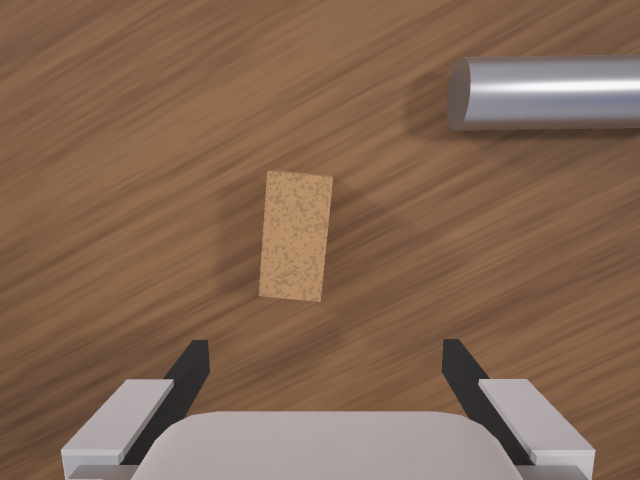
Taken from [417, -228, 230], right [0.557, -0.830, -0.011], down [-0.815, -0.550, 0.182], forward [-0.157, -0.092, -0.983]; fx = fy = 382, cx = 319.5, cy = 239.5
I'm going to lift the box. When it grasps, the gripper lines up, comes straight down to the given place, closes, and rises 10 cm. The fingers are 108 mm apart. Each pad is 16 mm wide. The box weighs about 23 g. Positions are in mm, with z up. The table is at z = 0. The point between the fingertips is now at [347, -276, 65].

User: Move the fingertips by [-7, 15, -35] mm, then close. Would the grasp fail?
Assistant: Yes.

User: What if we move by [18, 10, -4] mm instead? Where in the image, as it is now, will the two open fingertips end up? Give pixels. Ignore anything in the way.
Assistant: [213, 310] and [444, 309]

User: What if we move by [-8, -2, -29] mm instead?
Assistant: [221, 341] and [419, 340]

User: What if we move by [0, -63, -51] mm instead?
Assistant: [322, 368] and [499, 368]

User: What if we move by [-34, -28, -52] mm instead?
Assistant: [245, 380] and [419, 380]
